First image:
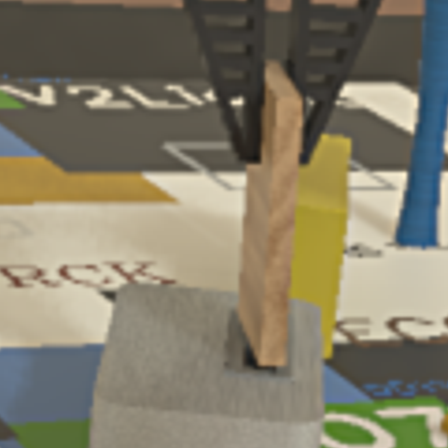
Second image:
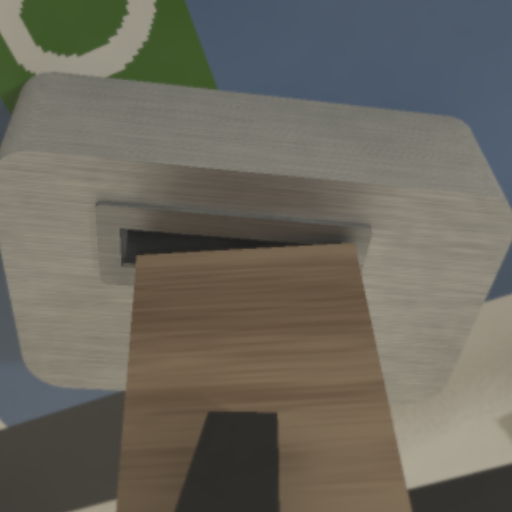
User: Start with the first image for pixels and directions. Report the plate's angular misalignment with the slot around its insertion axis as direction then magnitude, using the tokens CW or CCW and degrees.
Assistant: CCW 9
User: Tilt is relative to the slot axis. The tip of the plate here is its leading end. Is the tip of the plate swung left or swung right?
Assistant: It's swung right.
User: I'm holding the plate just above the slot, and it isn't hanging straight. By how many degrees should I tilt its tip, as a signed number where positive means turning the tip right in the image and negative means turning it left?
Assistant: -3°
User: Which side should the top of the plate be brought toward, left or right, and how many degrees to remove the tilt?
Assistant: Right, 3°
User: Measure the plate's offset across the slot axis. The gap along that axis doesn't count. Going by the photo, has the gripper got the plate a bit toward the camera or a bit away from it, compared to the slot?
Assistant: A bit toward the camera, 2 mm.
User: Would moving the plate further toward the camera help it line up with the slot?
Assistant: No
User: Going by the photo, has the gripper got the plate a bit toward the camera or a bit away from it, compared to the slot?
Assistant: A bit toward the camera, 2 mm.
